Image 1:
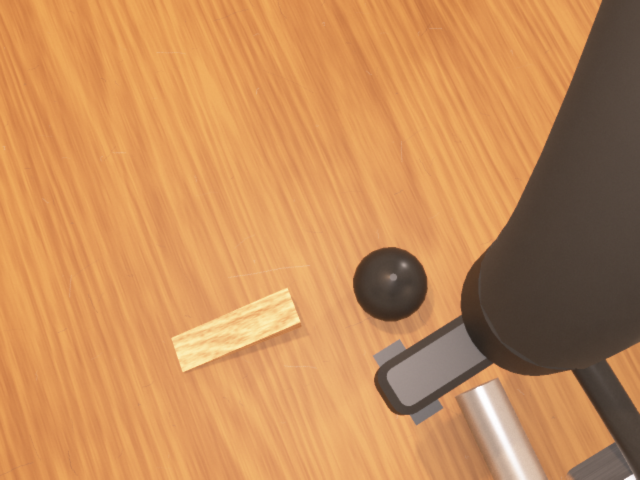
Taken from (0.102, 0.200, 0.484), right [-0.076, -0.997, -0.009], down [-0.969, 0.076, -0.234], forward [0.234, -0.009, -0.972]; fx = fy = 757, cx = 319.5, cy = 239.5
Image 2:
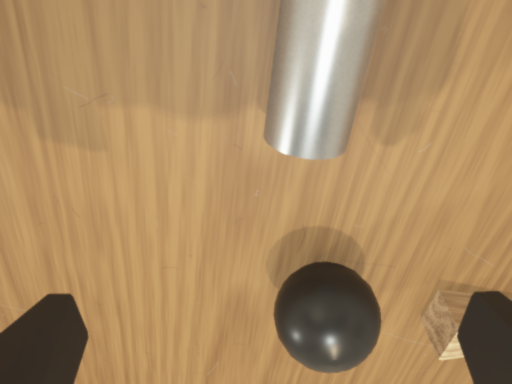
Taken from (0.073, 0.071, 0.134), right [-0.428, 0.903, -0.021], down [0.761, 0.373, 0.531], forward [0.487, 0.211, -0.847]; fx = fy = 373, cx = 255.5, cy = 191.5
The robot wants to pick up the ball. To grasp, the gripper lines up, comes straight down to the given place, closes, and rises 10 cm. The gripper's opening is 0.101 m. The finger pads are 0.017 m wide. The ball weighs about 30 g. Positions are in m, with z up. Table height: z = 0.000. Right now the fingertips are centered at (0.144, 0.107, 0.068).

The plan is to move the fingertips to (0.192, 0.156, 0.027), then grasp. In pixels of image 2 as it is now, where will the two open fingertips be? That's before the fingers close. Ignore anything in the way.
(204, 338) and (432, 337)

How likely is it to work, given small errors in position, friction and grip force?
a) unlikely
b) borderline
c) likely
c
